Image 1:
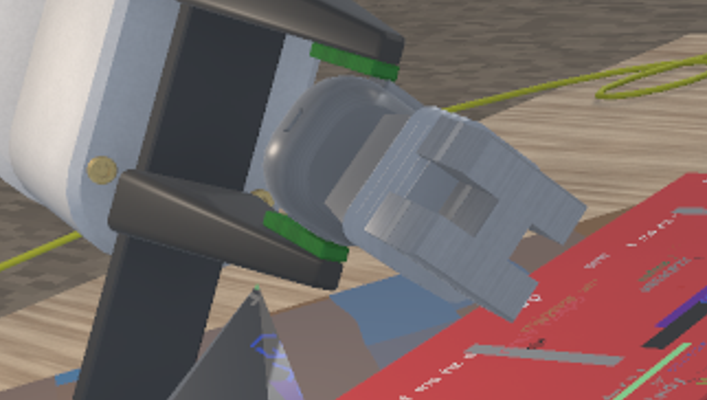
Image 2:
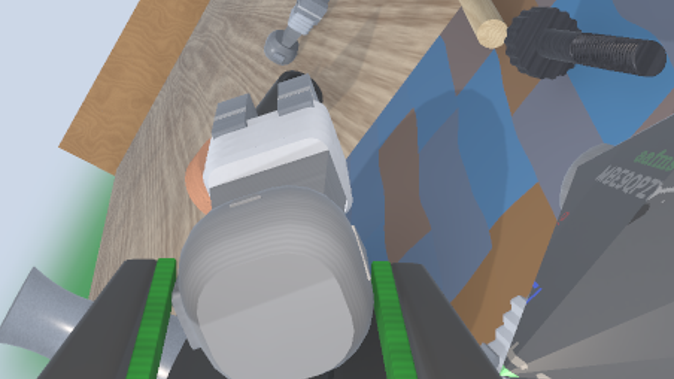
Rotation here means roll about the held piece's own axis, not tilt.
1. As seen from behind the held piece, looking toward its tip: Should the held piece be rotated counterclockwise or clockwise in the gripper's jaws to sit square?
Clockwise

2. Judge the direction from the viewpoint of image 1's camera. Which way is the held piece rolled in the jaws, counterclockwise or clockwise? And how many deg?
Clockwise, 20°
